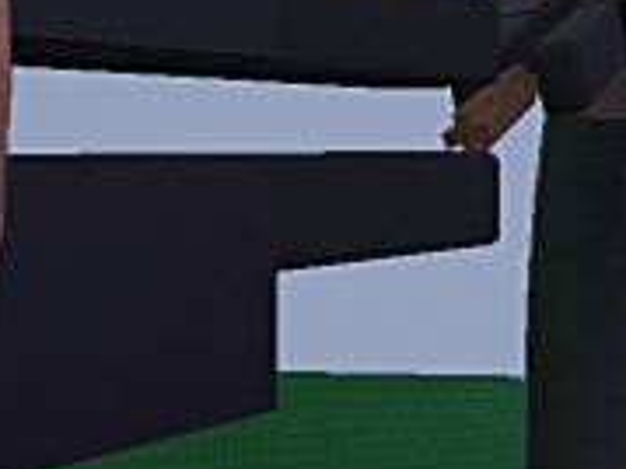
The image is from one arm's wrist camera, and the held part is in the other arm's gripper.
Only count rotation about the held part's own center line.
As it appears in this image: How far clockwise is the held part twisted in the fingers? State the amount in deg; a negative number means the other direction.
-9
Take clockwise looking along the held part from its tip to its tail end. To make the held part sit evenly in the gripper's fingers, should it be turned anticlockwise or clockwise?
clockwise
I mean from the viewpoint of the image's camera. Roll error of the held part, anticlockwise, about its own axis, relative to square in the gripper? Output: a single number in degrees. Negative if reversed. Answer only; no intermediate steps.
9
